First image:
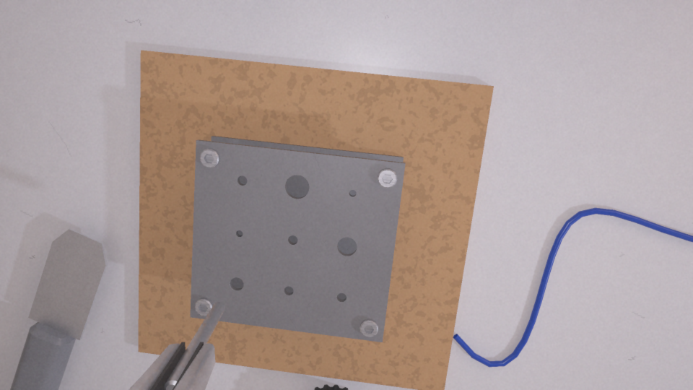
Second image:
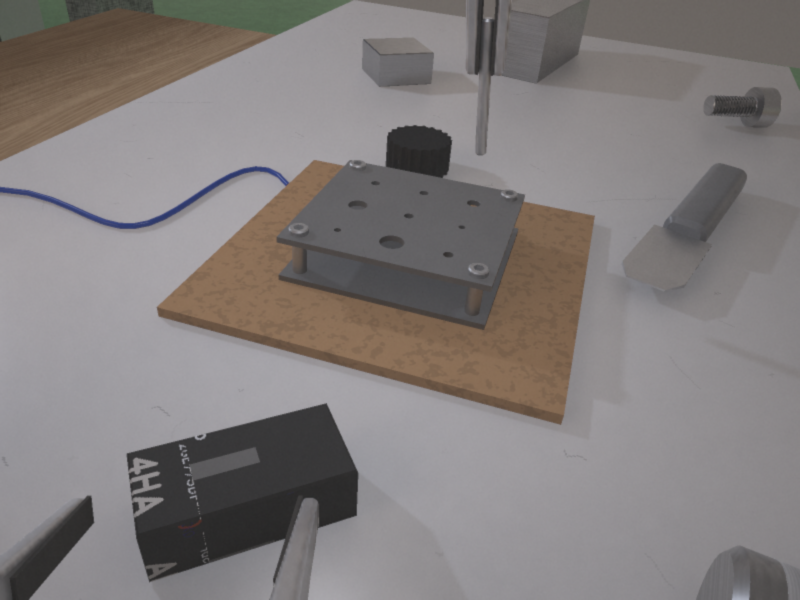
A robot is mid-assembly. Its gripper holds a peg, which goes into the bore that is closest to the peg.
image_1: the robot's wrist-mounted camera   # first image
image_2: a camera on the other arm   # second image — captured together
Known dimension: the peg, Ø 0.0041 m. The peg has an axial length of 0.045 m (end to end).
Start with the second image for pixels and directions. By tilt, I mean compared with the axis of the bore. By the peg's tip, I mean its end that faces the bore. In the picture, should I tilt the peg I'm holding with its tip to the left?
Yes
